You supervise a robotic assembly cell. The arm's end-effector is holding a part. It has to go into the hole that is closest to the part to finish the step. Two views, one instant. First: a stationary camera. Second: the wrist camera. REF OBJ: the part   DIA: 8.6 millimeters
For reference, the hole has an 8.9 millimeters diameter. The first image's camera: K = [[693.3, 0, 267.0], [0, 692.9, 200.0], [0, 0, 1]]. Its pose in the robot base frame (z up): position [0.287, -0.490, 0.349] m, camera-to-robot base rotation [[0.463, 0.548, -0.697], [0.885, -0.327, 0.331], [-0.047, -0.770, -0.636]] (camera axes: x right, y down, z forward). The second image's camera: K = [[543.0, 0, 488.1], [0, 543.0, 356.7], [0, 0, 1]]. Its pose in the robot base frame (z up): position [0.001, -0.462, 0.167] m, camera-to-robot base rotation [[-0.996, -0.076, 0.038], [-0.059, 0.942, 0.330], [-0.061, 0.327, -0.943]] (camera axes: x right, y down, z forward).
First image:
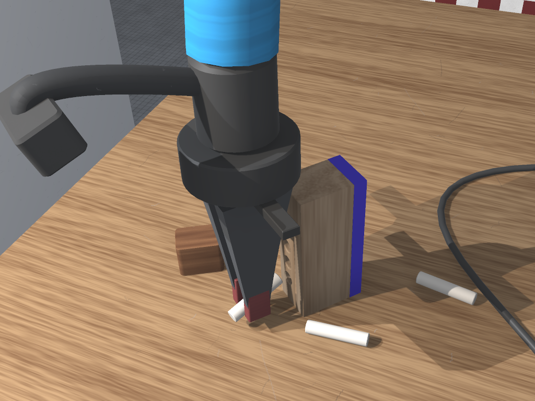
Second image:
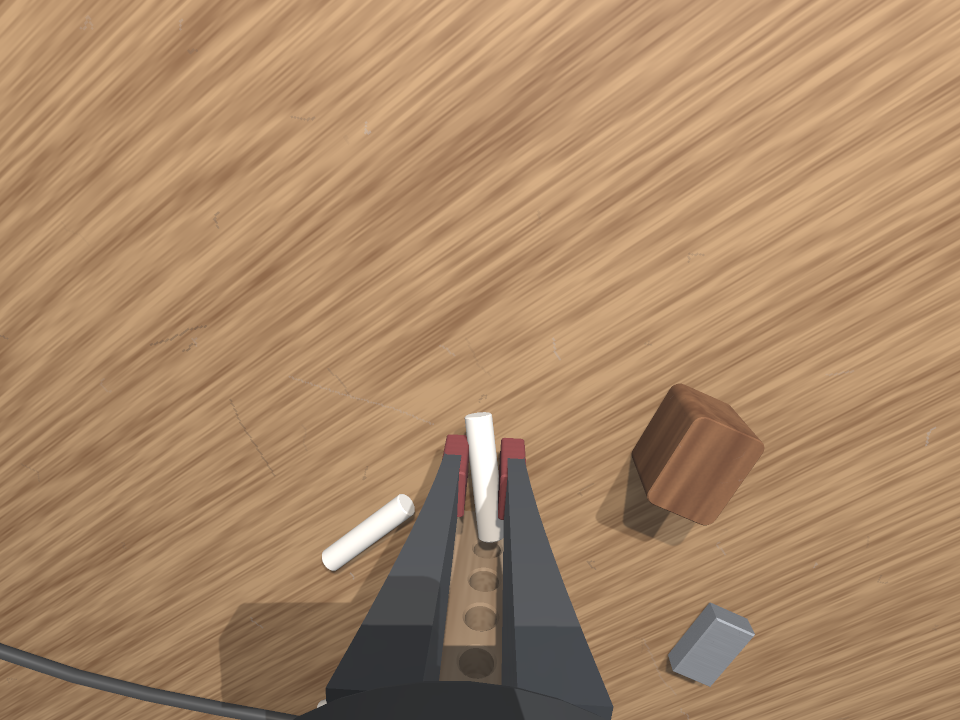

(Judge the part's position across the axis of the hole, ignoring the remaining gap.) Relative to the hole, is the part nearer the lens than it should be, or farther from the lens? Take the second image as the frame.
Nearer

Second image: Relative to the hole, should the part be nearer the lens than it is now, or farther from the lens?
Farther

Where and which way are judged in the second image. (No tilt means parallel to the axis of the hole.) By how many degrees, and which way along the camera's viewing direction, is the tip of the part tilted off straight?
14° toward the camera

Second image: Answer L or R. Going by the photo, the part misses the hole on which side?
R

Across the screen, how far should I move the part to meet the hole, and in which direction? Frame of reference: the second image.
1.3 mm to the left

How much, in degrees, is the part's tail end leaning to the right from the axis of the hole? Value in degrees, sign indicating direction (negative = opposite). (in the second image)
-10

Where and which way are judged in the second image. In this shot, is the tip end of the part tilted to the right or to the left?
It's tilted to the right.
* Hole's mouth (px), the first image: [288, 278]
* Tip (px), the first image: [278, 277]
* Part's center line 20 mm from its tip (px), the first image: [255, 297]
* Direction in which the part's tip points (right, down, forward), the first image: [0.75, -0.60, 0.29]
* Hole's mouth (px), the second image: [487, 548]
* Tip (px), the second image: [492, 537]
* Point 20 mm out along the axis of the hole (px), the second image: [491, 495]
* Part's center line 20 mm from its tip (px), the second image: [485, 476]
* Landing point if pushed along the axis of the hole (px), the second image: [491, 553]
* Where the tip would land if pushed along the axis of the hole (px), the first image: [287, 274]
